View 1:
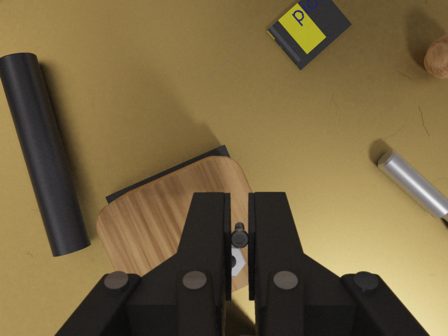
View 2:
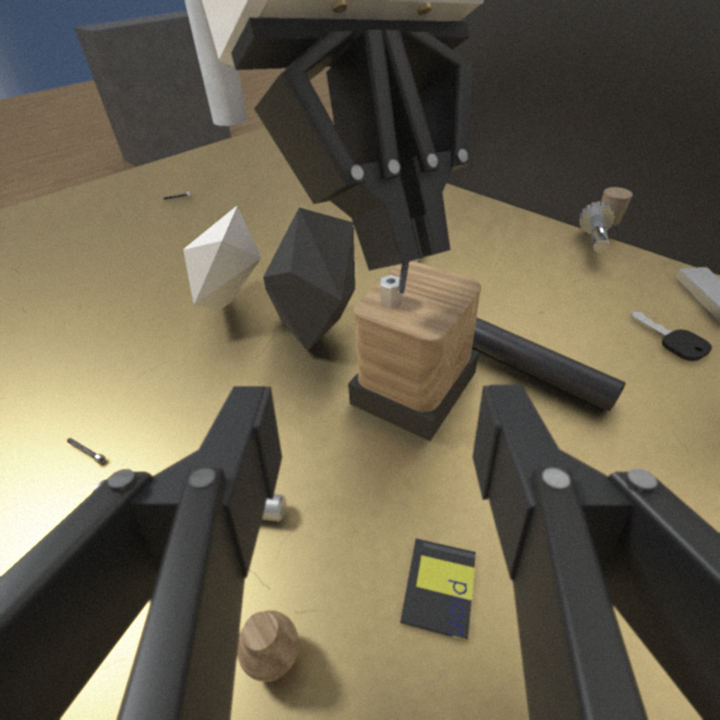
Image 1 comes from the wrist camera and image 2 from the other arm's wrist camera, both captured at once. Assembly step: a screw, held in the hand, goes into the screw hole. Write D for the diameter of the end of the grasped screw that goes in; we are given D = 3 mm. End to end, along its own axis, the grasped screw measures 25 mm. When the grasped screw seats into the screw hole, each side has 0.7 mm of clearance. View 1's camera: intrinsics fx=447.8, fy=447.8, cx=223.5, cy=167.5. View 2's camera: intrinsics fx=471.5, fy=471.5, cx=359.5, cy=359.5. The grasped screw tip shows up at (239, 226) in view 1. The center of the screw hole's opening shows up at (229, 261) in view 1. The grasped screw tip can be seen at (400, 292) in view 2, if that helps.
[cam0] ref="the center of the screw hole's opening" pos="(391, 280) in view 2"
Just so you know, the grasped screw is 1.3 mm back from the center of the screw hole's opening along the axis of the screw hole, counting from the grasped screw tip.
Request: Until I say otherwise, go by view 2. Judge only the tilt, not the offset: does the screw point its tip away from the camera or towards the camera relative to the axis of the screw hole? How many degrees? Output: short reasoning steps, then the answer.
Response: Tip at (400, 292)
10 mm back along its center line: (404, 271)
If it were straight, that would be at (401, 271)
The difference has a component of 0.6 px away from the camera
At about 1.36 px/mm, that's 0.6 / 1.36 = 0.4 mm
Its rear end leans asin(0.4 / 10) = 2° that way, so its tip points towards the camera
So: Towards, 2°
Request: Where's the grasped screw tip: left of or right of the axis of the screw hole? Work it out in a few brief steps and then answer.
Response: Tip at (400, 292), screw hole at (391, 280)
Gap along the axis ≈ 1.3 mm
Pushed straight in, it lands at (400, 295)
Its miss has a component of 9.8 px right
Scale that way ≈ 2.36 px/mm
Offset = 9.8 / 2.36 = 4.2 mm
So: Right
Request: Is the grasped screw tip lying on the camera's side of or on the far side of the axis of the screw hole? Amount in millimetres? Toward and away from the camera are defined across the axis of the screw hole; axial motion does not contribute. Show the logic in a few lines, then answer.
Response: View 2: tip at (400, 292), screw hole at (391, 280)
View 1: tip at (239, 226), screw hole at (229, 261)
Let g be the gap along the axis, d the offset away from view 2's camera, and s the offset to the right in view 2
s ≈ 4.2 mm
In view 2 it looks -4.8 mm out along the axis: 0.83 g + 0.55 d - 0.01 s = -4.8
In view 1 it looks 6.9 mm across the axis (right is positive): -0.85 d - 0.52 s = 6.9
Solving: g = 1.3 mm, d = -10.7 mm
So: Camera's side, 10.7 mm
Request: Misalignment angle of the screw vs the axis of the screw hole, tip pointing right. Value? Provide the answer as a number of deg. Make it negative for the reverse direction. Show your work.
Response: Tip at (400, 292)
10 mm back along its center line: (404, 271)
If it were straight, that would be at (401, 271)
The difference has a component of 2.8 px right
At about 2.51 px/mm, that's 2.8 / 2.51 = 1.1 mm
Its rear end leans asin(1.1 / 10) = 6° that way, so its tip points left
So: -6
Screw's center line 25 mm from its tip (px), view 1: (239, 239)
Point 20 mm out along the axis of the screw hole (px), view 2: (391, 239)
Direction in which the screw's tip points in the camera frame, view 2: [-0.07, 0.75, 0.65]
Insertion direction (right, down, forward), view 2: [0.04, 0.73, 0.68]
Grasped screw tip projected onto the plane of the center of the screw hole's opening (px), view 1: (239, 225)
